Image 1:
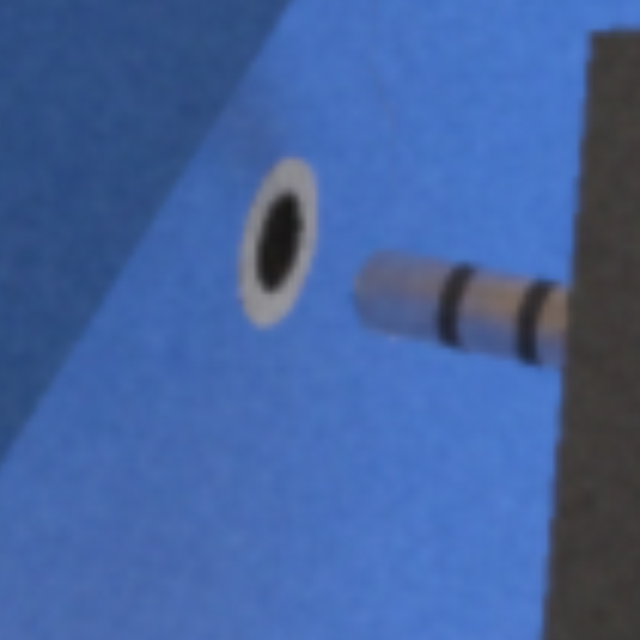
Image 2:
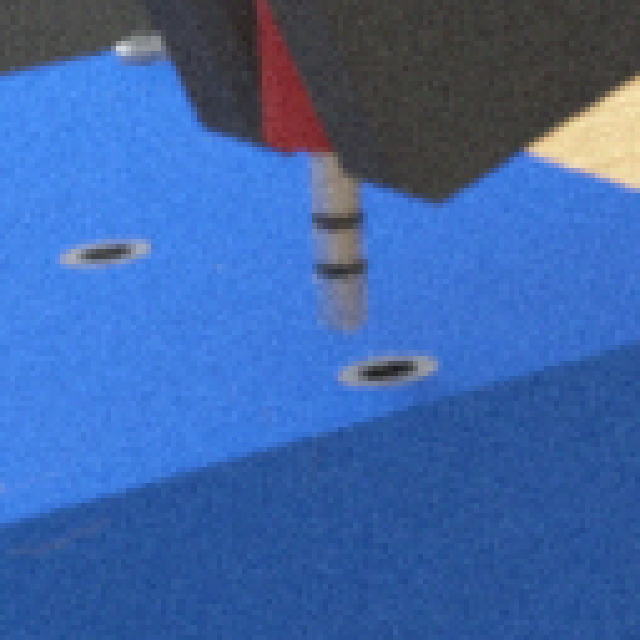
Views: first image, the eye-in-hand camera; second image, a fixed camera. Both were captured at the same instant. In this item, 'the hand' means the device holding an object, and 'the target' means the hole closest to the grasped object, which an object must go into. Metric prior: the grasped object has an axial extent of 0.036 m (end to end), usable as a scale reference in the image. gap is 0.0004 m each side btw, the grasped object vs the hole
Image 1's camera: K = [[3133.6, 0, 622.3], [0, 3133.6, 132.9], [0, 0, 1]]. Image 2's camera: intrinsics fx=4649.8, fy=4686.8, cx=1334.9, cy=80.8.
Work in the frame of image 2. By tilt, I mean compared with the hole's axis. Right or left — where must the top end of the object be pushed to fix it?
It must be pushed to the left.

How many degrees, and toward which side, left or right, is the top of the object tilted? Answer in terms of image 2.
4 degrees, right

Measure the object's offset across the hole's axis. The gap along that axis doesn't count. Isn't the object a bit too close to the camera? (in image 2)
No

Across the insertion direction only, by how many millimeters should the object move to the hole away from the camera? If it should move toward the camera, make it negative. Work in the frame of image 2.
-2 mm

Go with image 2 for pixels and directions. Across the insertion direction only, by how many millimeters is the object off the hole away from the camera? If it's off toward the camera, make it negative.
+2 mm

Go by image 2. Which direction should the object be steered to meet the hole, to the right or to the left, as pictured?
It should be steered to the right.

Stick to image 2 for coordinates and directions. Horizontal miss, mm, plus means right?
-3 mm

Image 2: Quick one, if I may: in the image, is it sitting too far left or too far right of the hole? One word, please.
left

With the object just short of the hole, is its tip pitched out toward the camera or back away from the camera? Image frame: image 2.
Back away from the camera

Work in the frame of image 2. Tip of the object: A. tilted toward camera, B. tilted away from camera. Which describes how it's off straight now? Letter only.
B

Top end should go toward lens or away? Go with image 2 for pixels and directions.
away
